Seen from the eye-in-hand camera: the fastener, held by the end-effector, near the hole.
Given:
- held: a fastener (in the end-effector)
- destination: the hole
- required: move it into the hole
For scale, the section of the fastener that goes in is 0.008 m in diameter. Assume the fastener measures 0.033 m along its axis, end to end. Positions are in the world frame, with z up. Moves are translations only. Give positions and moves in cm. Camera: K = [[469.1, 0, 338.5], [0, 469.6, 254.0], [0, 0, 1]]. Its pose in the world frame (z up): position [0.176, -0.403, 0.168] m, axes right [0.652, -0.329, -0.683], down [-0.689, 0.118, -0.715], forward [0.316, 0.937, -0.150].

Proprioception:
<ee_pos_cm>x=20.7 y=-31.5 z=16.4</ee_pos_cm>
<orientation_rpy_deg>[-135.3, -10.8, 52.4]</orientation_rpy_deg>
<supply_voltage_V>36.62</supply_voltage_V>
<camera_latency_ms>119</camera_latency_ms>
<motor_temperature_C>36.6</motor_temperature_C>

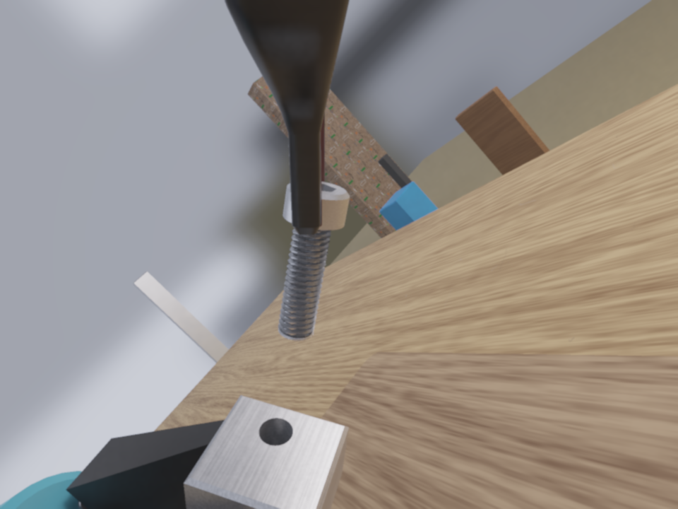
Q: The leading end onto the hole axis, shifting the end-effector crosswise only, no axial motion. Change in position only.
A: x=-0.3 y=0.0 z=0.2
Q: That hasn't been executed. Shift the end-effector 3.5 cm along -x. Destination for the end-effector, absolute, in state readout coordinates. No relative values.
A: x=17.2 y=-31.5 z=16.4
